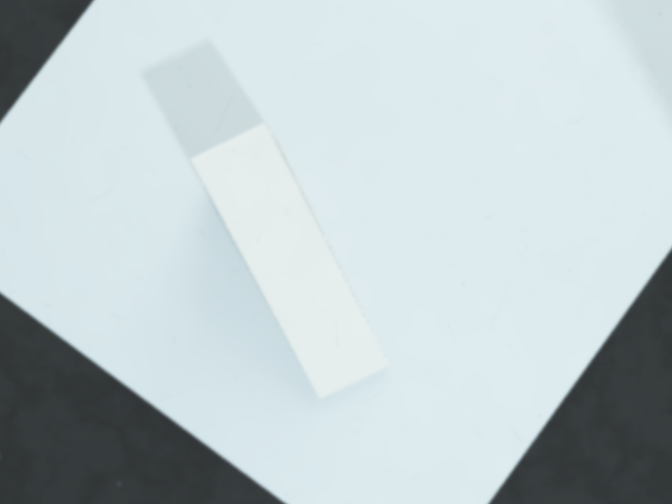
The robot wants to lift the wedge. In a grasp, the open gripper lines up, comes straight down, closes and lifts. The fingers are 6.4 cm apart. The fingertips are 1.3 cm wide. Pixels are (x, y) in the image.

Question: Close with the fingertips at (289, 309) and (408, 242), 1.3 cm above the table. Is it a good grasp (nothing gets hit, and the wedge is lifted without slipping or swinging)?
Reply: No.
